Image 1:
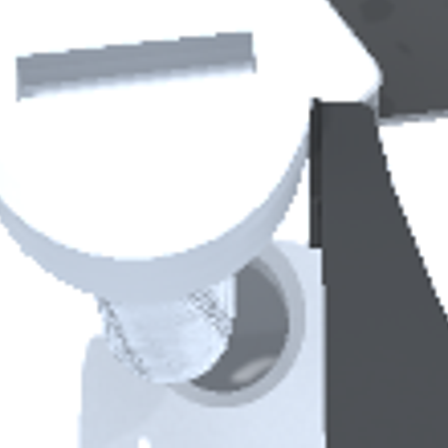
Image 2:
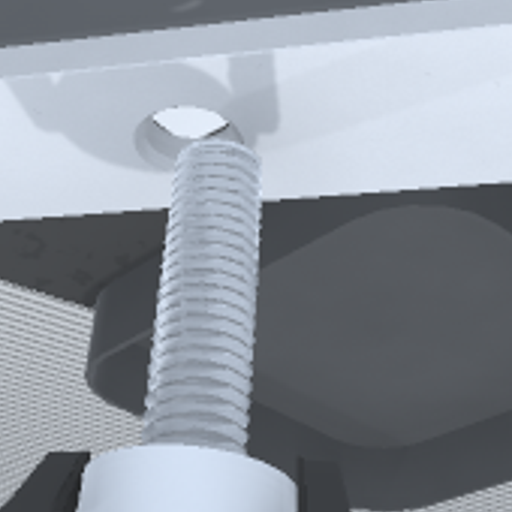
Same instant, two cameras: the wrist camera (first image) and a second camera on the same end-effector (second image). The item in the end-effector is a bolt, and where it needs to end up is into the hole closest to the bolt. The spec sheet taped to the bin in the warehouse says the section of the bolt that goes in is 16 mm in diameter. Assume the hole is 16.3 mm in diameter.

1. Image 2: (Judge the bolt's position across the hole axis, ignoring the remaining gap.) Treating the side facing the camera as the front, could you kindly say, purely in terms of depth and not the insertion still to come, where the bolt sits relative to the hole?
In front of it
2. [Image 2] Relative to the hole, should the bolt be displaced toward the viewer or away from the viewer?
Away from the viewer
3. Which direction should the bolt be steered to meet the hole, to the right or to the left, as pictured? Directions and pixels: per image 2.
It should be steered to the left.
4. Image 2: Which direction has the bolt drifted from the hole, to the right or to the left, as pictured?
It has drifted to the right.
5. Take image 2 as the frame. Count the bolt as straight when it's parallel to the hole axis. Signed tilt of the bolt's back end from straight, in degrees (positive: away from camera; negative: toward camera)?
+2°
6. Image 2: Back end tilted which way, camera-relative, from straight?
Away from the camera.
